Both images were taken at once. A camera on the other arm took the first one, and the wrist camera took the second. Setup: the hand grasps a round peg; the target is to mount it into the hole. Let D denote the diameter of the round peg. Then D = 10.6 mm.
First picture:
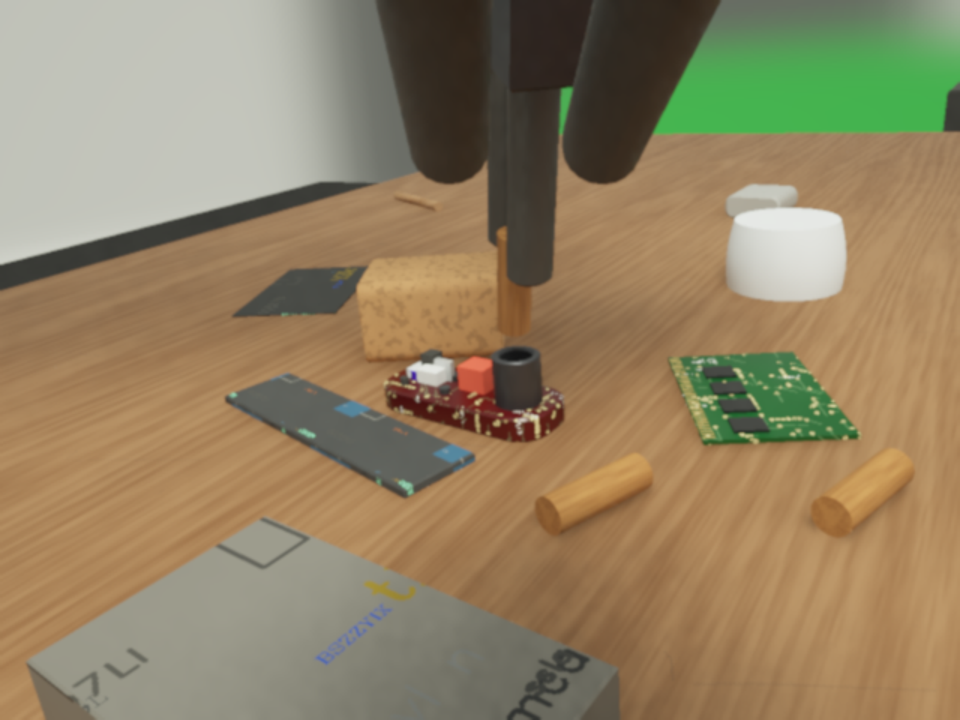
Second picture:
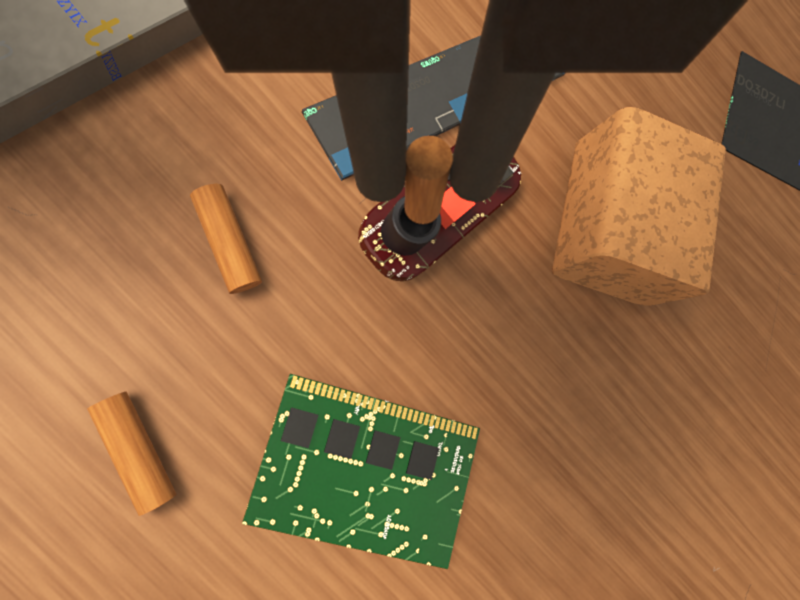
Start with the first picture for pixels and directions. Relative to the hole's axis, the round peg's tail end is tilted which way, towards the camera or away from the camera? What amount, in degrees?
towards, 15 degrees
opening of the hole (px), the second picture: (417, 218)

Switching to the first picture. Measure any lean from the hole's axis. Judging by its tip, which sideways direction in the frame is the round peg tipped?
Left
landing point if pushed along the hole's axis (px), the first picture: (515, 355)
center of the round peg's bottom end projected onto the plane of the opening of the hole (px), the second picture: (413, 216)
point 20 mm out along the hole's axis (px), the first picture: (511, 294)

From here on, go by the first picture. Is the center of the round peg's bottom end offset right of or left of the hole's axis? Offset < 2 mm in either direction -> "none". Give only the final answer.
none

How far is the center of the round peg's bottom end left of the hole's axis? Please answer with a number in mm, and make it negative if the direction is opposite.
0
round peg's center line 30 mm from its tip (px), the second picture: (428, 163)
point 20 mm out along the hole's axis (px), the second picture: (439, 195)
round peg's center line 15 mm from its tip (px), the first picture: (514, 286)
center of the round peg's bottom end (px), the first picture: (513, 327)
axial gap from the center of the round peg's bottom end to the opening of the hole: 10 mm

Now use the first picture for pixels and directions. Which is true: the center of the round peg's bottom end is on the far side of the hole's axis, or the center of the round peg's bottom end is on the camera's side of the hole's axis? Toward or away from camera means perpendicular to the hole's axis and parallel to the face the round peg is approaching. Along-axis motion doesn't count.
camera's side

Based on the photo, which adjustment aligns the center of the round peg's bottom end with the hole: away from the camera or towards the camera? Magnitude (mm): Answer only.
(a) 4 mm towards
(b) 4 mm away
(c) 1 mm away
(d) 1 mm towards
c
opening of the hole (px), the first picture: (515, 354)
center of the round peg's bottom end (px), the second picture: (422, 206)

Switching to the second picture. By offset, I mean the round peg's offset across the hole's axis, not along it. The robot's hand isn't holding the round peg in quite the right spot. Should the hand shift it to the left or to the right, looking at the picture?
It should shift it to the right.

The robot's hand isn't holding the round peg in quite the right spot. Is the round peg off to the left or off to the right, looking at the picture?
It's off to the left.
